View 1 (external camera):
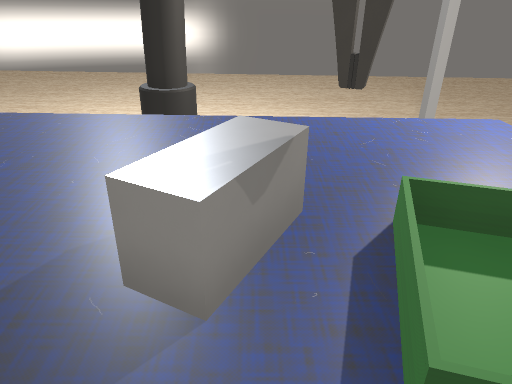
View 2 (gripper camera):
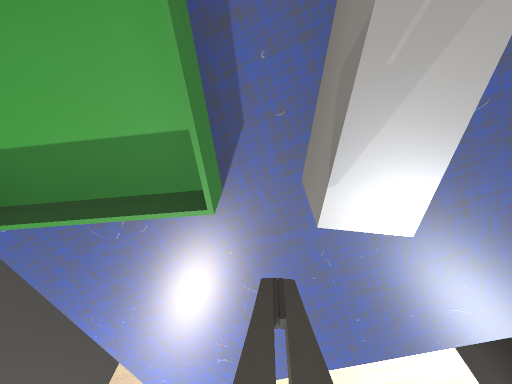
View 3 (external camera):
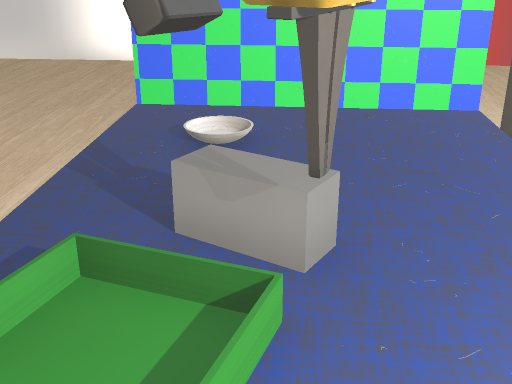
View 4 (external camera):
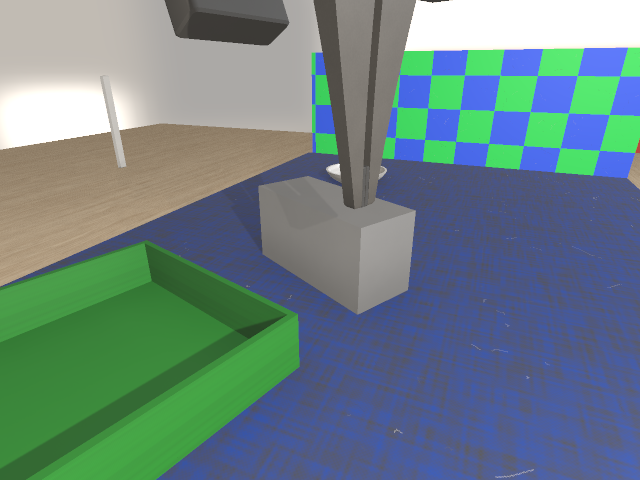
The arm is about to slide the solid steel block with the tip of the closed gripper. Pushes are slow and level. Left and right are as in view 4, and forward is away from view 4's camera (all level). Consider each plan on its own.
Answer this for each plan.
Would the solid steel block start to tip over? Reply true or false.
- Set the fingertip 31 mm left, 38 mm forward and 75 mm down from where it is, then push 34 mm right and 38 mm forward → false
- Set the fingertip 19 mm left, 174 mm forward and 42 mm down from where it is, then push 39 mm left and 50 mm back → false
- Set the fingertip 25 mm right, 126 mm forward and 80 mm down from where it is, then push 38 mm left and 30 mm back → false
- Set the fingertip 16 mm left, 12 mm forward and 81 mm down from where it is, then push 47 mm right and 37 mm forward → false
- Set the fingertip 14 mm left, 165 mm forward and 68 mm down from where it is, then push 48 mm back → false
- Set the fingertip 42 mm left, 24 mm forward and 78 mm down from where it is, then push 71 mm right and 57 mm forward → false
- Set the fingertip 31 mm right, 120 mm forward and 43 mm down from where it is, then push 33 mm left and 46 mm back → false
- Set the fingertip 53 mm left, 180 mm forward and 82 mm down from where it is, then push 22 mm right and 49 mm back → false
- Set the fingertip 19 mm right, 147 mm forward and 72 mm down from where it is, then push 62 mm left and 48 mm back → false
